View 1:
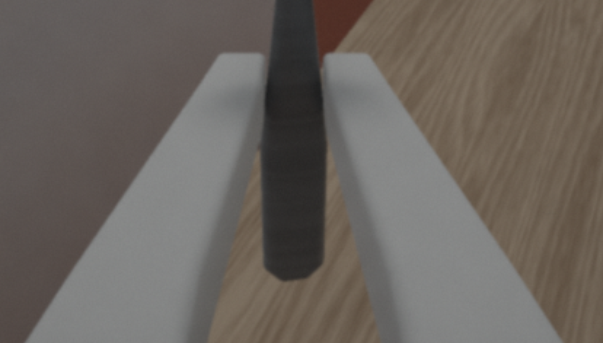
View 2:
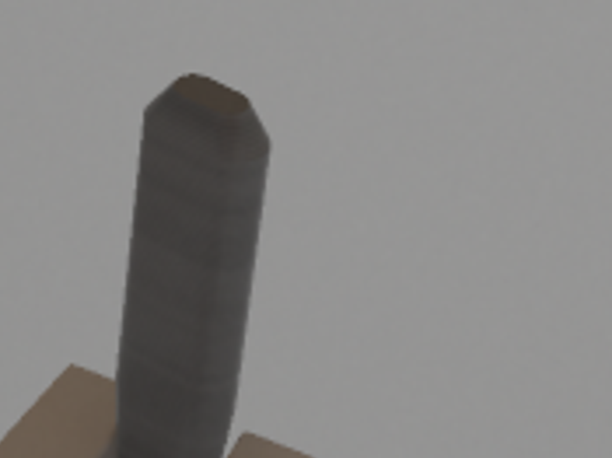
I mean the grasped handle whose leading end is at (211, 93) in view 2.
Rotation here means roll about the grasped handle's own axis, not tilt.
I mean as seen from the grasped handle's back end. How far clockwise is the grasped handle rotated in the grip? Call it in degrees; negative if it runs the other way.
-9.8
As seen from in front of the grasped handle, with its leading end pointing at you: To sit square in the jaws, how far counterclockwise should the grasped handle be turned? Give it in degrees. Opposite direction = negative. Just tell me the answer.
9.8
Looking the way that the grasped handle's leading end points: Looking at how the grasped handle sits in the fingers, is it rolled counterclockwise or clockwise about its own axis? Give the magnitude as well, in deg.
counterclockwise, 9.8°
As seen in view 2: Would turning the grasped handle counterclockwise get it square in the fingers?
yes
